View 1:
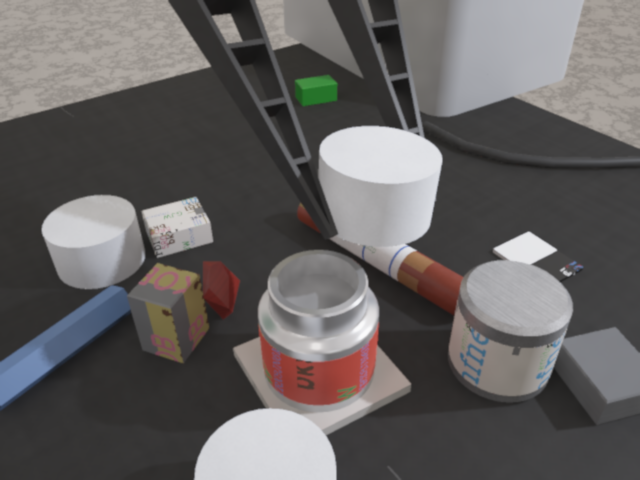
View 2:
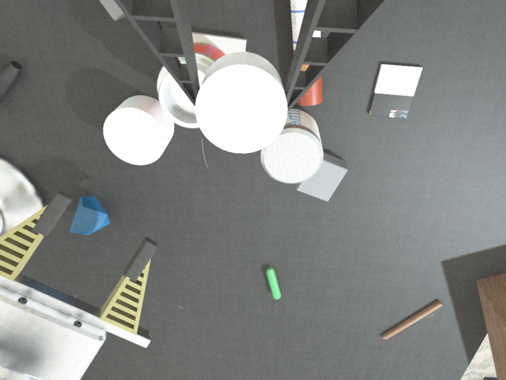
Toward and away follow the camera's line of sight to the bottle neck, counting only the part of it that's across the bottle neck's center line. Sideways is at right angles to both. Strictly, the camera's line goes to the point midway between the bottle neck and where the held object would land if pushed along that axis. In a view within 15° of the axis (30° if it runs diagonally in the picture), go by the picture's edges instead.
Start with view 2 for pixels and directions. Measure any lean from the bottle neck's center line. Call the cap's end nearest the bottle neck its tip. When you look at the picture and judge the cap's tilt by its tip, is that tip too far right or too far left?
The tip is too far left.

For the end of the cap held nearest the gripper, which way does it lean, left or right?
right

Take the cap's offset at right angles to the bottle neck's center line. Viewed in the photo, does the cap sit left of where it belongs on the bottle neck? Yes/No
No

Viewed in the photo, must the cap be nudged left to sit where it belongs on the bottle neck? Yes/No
Yes

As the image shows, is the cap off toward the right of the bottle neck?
Yes

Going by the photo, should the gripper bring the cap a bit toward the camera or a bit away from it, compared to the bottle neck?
A bit away from the camera, 19 mm.

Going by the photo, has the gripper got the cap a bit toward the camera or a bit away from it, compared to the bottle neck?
A bit toward the camera, 19 mm.

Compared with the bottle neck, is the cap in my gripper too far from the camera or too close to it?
It's too close to the camera.
